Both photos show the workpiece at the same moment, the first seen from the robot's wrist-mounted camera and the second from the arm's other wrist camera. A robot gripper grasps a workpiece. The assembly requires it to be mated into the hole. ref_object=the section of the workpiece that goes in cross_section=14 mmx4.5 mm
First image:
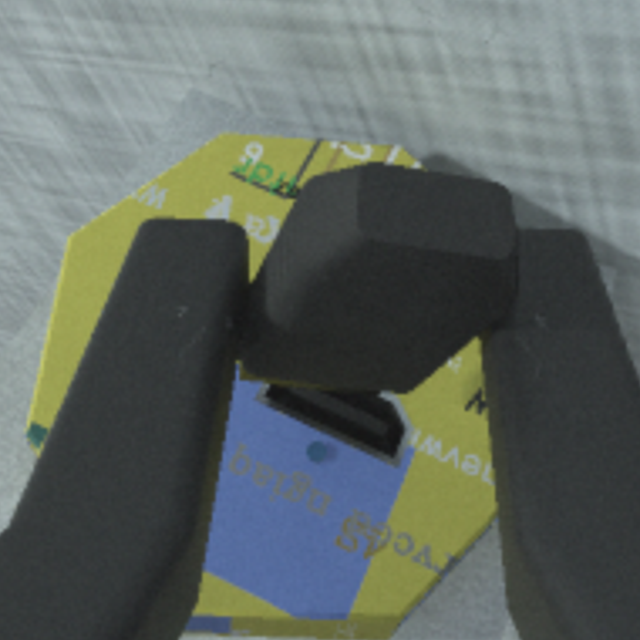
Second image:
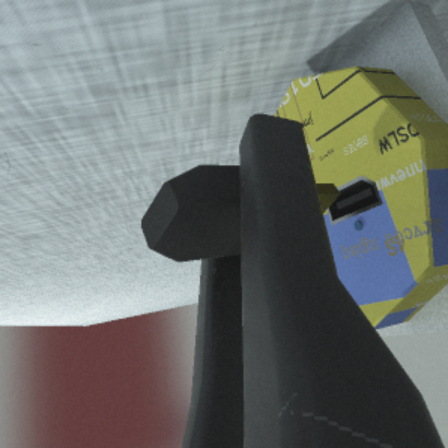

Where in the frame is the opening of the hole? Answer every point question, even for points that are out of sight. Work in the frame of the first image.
(338, 404)

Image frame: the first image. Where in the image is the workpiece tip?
(309, 366)

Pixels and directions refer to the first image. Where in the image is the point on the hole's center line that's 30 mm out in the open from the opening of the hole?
(370, 273)

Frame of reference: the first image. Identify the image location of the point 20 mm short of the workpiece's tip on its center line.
(363, 299)

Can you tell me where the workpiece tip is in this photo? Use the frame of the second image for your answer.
(316, 207)

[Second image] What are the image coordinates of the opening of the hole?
(350, 199)

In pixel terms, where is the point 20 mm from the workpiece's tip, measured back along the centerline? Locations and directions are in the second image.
(245, 210)

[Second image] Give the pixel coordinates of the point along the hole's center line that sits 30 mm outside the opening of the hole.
(226, 210)

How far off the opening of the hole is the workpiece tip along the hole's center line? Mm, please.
6.4 mm

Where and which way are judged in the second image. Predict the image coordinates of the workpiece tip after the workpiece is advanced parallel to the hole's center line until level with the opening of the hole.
(339, 204)

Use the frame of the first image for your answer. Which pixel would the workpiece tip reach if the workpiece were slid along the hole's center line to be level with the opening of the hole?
(306, 389)

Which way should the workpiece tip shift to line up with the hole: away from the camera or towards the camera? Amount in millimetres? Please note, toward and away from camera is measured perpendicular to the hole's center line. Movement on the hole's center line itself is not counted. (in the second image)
3.6 mm towards

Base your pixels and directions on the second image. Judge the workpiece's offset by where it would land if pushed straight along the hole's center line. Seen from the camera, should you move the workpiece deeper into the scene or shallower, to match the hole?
Shallower

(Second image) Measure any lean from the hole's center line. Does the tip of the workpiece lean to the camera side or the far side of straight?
It leans to the far side, by 10.9°.

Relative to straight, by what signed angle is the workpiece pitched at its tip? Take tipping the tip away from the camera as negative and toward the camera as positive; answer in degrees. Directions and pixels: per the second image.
-10.9°

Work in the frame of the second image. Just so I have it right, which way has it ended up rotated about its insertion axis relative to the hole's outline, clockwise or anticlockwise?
Anticlockwise

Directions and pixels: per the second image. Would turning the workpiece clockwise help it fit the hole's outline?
Yes.

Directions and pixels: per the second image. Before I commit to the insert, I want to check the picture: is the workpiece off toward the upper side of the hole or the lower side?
It's off toward the lower side in the picture.

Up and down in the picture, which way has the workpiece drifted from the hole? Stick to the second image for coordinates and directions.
Down

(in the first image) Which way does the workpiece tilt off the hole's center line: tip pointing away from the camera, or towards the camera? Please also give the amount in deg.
3.7° away

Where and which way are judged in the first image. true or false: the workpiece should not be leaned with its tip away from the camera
true

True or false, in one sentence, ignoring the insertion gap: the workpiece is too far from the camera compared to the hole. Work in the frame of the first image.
True, it is too far from the camera.
